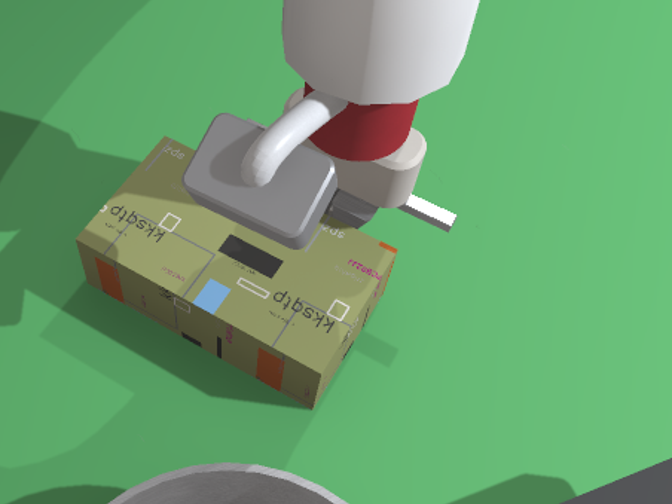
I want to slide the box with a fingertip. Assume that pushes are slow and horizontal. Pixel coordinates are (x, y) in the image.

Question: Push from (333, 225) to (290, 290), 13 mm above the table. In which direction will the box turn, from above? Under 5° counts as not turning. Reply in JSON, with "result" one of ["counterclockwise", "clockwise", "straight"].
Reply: {"result": "clockwise"}

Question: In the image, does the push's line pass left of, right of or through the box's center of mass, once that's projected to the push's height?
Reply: Right of it

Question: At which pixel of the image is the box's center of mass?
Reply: (235, 267)

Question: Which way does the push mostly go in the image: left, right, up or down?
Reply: down
